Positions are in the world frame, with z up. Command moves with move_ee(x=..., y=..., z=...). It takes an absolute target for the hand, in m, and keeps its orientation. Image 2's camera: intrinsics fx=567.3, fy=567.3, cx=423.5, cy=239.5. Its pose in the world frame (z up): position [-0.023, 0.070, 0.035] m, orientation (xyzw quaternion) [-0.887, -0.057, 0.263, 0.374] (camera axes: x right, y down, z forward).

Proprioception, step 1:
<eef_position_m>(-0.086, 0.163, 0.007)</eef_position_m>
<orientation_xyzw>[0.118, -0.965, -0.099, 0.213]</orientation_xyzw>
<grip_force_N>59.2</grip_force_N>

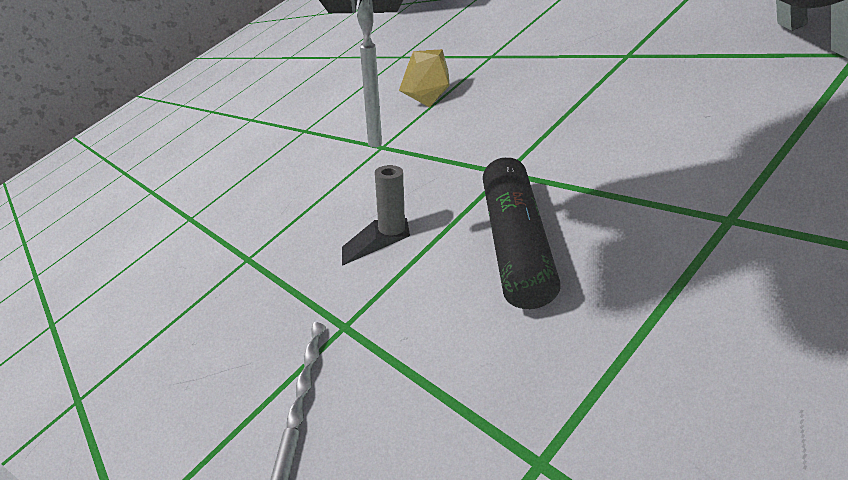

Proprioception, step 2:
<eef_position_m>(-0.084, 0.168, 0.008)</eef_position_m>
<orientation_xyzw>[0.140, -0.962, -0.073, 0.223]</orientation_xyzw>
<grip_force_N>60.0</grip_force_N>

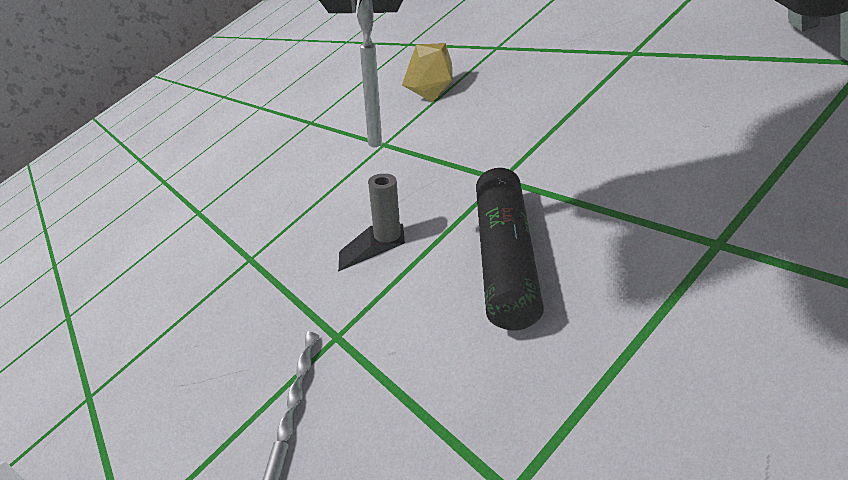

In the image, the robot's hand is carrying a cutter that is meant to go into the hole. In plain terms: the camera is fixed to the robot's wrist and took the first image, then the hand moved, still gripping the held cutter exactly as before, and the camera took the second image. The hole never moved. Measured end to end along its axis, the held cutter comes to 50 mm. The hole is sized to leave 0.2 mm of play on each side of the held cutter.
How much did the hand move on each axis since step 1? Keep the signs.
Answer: (0.002, 0.005, 0.001)
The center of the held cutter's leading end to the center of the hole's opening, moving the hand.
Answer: move_ee(x=-0.090, y=0.171, z=-0.004)
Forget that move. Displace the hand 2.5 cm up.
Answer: move_ee(x=-0.084, y=0.168, z=0.033)
